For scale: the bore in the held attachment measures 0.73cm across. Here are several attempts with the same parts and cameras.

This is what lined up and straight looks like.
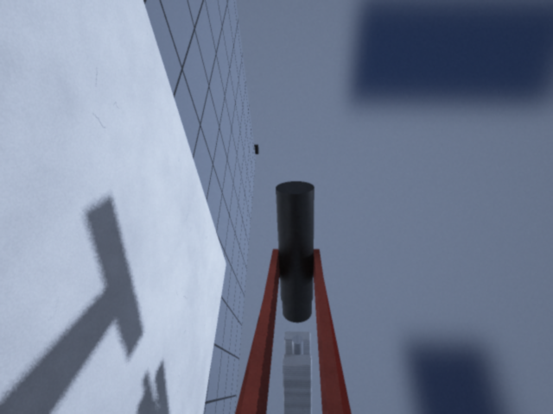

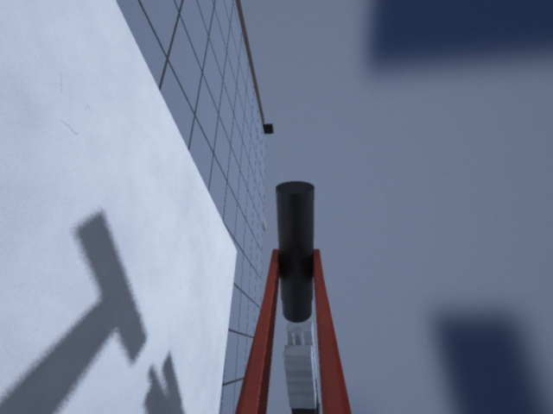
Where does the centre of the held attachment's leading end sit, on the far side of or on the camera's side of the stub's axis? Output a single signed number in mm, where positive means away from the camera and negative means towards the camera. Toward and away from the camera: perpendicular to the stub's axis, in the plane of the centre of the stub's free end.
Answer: -0.8
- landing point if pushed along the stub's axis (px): (299, 331)

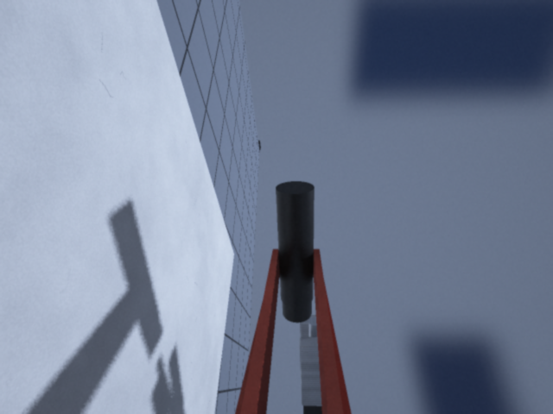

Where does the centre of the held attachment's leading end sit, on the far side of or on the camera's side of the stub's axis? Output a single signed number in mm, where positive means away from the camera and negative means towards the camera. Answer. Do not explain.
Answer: -0.7
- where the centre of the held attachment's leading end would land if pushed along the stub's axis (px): (297, 322)

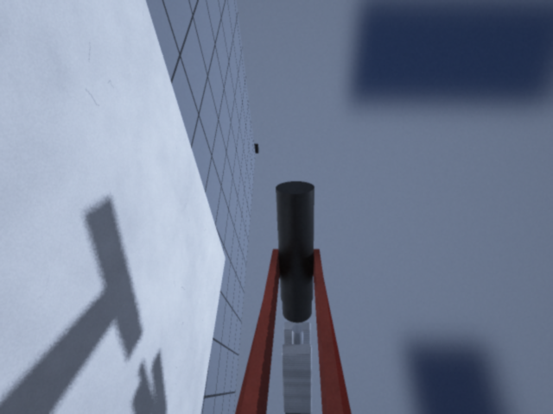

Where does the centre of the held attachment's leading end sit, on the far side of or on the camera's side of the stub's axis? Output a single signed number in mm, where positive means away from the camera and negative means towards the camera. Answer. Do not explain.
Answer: 0.2
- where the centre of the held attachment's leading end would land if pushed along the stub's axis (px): (297, 328)

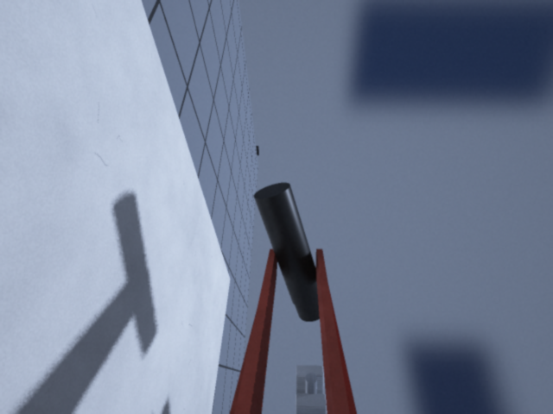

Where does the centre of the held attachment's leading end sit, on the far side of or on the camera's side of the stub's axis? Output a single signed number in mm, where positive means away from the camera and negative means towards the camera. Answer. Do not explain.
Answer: 16.2
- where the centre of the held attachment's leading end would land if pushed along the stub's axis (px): (311, 354)

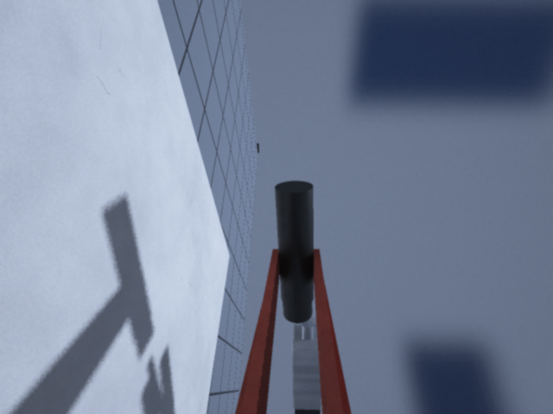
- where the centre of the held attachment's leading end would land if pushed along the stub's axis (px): (297, 324)

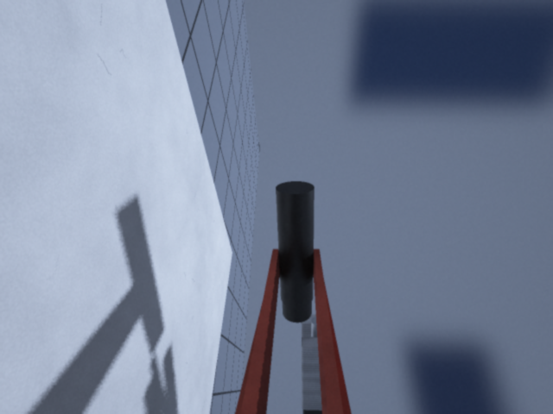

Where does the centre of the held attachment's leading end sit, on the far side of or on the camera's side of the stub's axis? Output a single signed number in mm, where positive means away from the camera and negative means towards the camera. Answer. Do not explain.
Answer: 4.8
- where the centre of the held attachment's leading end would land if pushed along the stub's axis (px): (297, 314)

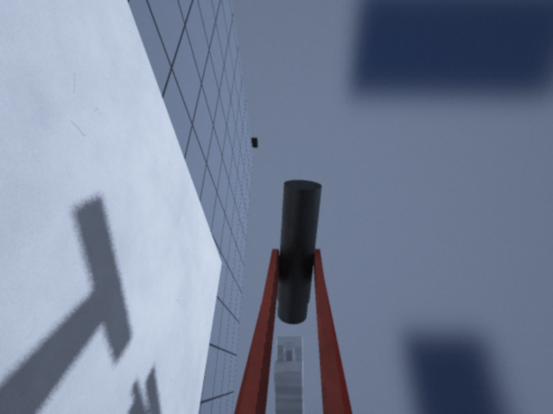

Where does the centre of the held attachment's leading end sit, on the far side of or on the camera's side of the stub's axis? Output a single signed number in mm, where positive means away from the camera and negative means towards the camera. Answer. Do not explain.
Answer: 1.1
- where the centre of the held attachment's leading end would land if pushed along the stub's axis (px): (292, 344)
